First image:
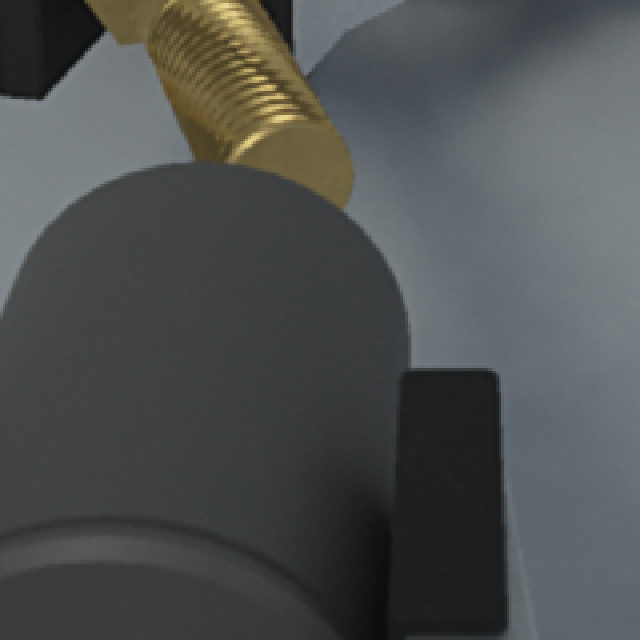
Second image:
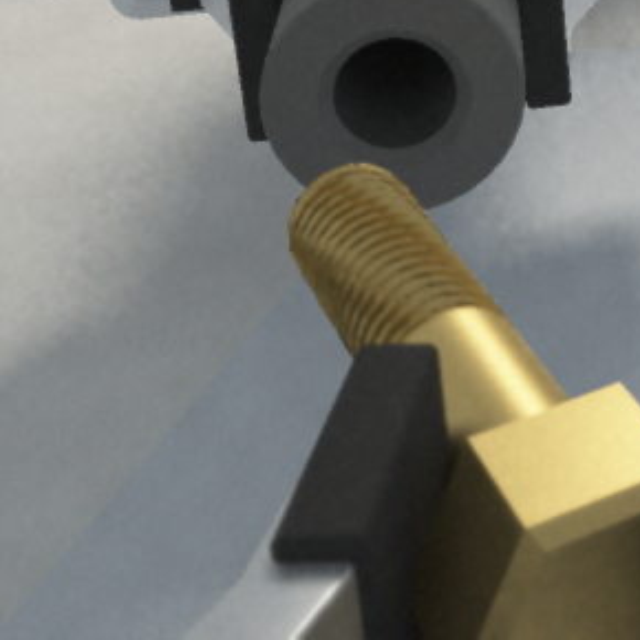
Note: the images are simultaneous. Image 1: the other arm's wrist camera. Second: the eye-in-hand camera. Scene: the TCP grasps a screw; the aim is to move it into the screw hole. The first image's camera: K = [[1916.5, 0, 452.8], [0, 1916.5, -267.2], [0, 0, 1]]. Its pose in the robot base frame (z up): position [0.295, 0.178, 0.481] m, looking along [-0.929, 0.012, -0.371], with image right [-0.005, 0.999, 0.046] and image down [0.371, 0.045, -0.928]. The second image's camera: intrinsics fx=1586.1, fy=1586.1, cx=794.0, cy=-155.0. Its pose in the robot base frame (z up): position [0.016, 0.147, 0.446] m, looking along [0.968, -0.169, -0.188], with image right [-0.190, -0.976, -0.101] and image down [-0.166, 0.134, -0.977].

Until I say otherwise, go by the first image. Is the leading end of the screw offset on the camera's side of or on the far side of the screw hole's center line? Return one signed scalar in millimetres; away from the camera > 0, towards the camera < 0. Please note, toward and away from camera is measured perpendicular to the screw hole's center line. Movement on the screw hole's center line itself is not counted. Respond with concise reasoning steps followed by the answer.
The first image: tip at [288, 188], screw hole at [208, 340]
The second image: tip at [348, 220], screw hole at [394, 99]
Let g be the gap along the axis, d the offset away from the first image's camera, and s the offset to the right in the first image
s ≈ 3.7 mm
In the first image it looks 12.8 mm out along the axis: 0.56 g - 0.83 d + 0.02 s = 12.8
In the second image it looks 11.4 mm out along the axis: 0.42 g + 0.84 d + 0.34 s = 11.4
Solving: g = 23.3 mm, d = 0.4 mm
Final answer: 0.4
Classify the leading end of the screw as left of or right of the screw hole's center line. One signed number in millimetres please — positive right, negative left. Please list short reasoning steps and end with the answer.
Tip at [288, 188], screw hole at [208, 340]
Gap along the axis ≈ 23.6 mm
Pushed straight in, it lands at [260, 355]
Its miss has a component of 53.0 px right
Scale that way ≈ 14.3 px/mm
Offset = 53.0 / 14.3 = 3.7 mm
Final answer: 3.7
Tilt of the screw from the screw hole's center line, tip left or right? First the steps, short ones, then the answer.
Tip at [288, 188]
30 mm back along its center line: [209, 38]
If it were straight, that would be at [313, 34]
The difference has a component of 101.7 px left
At about 10.38 px/mm, that's 101.7 / 10.38 = 9.8 mm
Its back end leans asin(9.8 / 30) = 19° that way, so its tip points right
Final answer: right
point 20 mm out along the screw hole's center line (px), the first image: [239, 197]
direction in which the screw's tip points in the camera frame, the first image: [0.33, 0.26, -0.91]
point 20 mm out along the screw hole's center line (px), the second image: [387, 186]
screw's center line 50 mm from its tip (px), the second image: [551, 520]
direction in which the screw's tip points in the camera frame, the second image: [-0.51, -0.22, 0.83]
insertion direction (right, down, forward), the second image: [-0.20, -0.27, 0.94]
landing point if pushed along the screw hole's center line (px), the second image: [362, 113]
